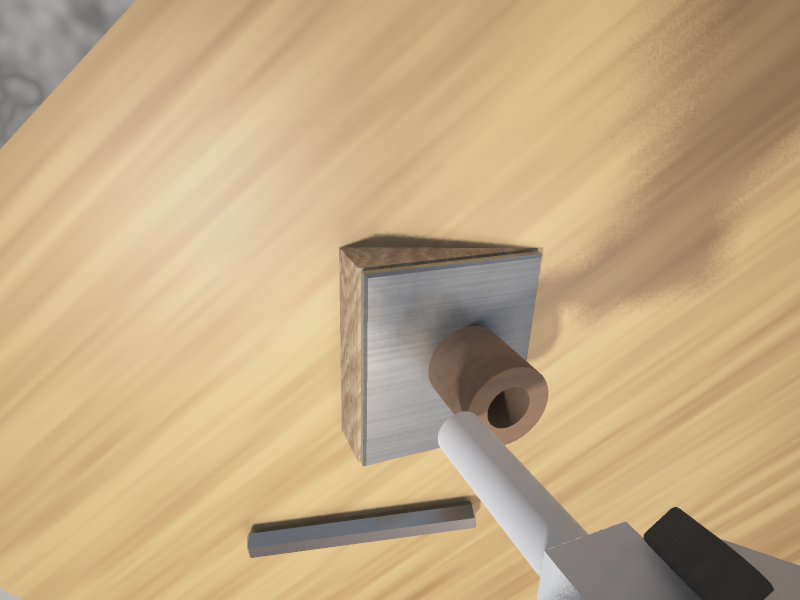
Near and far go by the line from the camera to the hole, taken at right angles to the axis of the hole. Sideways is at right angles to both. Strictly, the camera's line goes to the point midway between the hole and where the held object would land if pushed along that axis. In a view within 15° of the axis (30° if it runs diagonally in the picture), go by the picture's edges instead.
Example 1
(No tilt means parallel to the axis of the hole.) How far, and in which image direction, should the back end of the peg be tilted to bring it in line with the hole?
2° to the left

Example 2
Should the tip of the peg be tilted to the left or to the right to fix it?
The tip should be tilted to the right.

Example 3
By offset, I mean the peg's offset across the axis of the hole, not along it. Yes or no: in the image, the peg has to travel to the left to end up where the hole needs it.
No

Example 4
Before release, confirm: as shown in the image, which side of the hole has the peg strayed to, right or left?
Left

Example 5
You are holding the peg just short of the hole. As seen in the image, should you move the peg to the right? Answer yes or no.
Yes

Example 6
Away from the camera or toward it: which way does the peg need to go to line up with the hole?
away

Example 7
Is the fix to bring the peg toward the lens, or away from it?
Away from the lens, 14.1 mm.

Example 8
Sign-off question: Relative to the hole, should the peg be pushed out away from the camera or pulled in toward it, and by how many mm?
Out away from the camera, 14.1 mm
